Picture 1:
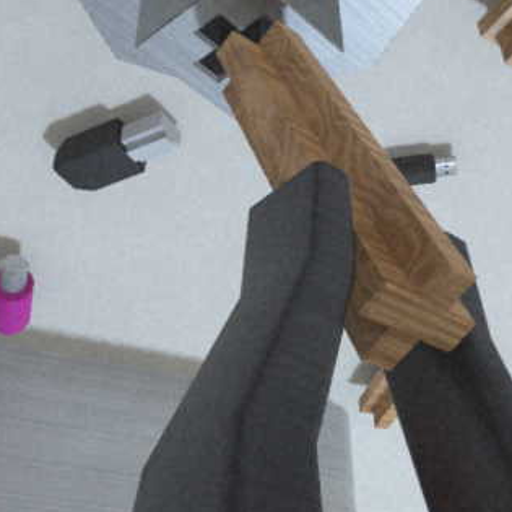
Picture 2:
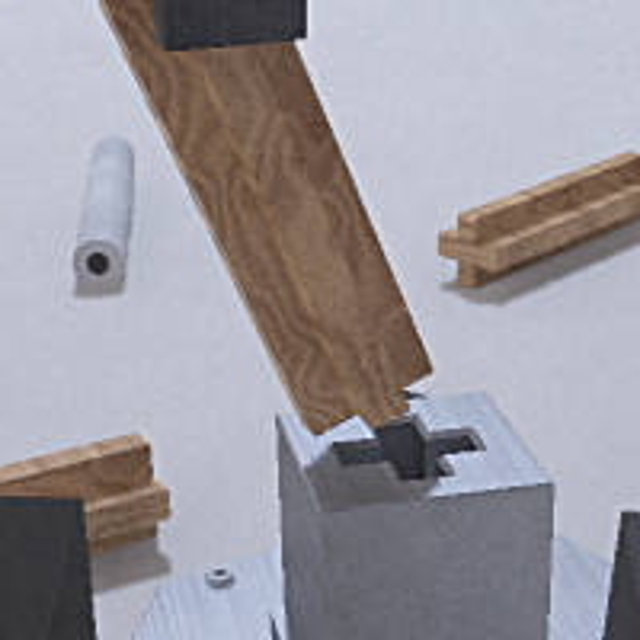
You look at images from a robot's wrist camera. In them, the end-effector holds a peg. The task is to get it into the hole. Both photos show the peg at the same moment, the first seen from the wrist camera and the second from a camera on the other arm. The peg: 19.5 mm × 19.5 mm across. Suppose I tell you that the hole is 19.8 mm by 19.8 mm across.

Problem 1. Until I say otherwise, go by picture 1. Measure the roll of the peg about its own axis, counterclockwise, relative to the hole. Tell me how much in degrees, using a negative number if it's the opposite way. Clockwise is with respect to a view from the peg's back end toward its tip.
7

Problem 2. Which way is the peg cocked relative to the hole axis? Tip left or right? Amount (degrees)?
16° left

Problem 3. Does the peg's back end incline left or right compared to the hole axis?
right

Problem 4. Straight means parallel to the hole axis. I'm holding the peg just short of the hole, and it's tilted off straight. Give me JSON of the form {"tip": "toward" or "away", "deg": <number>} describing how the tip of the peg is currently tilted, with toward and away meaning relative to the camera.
{"tip": "away", "deg": 14}

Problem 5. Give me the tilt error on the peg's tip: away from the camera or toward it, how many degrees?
Away from the camera, 14°

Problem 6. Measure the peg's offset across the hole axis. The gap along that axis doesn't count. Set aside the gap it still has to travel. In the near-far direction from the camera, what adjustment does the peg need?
Move it farther from the camera.
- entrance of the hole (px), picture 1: (239,50)
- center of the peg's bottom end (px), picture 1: (258,61)
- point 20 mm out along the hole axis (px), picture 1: (239,115)
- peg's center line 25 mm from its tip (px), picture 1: (296,121)
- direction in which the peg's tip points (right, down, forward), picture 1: [-0.27, -0.52, 0.81]
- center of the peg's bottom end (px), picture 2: (368,399)
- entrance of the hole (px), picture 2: (408,446)
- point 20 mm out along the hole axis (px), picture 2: (408,316)
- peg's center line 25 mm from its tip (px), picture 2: (299,246)
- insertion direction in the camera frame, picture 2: [0.01, 0.88, 0.47]
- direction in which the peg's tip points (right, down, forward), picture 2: [0.37, 0.78, 0.50]
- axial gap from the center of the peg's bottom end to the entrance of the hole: 0.0082 m
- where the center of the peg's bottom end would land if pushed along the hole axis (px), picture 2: (369,452)
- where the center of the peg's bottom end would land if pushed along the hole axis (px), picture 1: (258,35)

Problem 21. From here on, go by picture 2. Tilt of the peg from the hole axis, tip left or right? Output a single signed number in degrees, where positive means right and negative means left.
21
